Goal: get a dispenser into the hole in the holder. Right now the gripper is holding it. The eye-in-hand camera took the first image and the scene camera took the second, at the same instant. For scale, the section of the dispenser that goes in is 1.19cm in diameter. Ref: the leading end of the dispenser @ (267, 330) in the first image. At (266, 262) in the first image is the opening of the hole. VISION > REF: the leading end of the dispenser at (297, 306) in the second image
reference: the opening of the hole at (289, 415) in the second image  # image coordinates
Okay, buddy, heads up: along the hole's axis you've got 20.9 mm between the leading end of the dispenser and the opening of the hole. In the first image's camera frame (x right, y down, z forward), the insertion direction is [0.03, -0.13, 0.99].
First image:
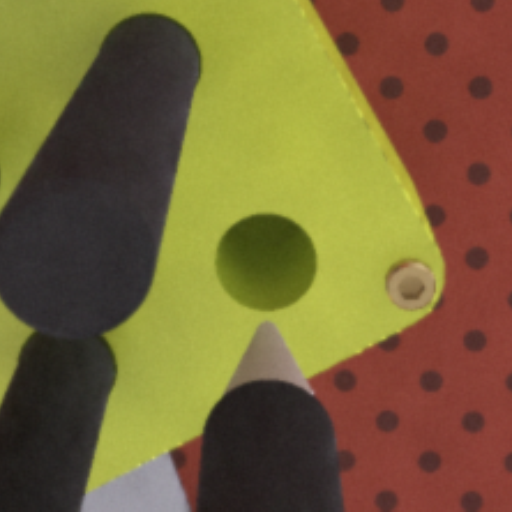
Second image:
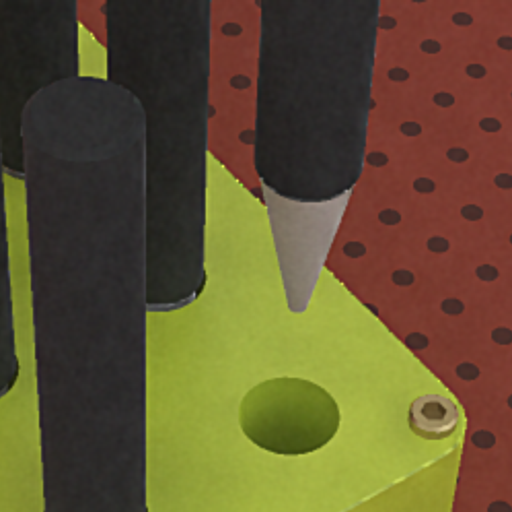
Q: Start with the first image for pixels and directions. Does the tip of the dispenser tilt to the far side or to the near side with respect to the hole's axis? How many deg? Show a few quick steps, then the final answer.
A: Tip at (267, 330)
30 mm back along its center line: (269, 474)
If it were straight, that would be at (269, 473)
The difference has a component of 0.5 px to the far side
At about 10.23 px/mm, that's 0.5 / 10.23 = 0.0 mm
Its back end leans asin(0.0 / 30) = 0° that way
Answer: 0°
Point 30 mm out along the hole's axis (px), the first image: (267, 367)
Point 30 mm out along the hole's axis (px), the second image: (301, 254)
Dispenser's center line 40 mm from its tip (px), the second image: (316, 56)
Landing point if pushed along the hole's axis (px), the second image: (289, 415)
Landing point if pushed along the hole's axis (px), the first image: (266, 262)
